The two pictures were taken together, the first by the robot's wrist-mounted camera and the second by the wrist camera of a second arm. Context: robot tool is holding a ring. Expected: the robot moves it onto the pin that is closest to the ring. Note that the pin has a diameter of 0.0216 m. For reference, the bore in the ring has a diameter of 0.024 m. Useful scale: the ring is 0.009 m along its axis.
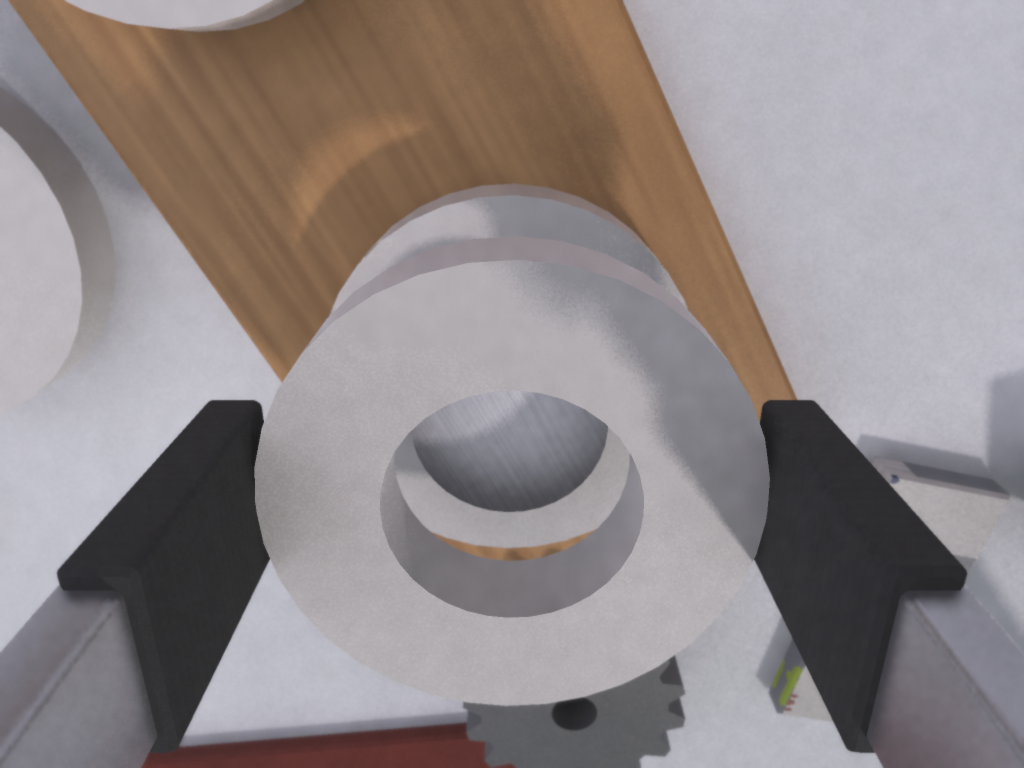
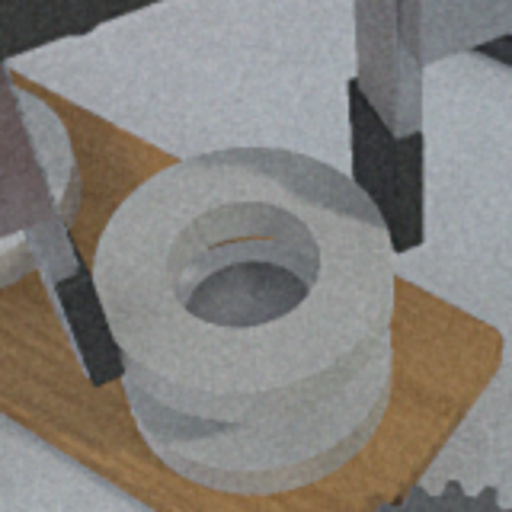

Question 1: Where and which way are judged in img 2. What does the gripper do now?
It's lined up and straight, so guide it straight on.
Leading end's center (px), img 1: (511, 462)
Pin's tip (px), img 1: (509, 427)
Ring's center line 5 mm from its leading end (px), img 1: (511, 488)
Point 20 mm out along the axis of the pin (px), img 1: (508, 530)
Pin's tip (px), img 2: (249, 314)
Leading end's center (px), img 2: (249, 295)
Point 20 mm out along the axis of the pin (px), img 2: (235, 242)
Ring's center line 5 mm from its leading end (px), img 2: (245, 278)
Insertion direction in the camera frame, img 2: [0.02, 0.52, 0.85]
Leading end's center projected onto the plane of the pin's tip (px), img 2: (253, 317)
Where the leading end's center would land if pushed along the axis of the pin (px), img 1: (512, 434)
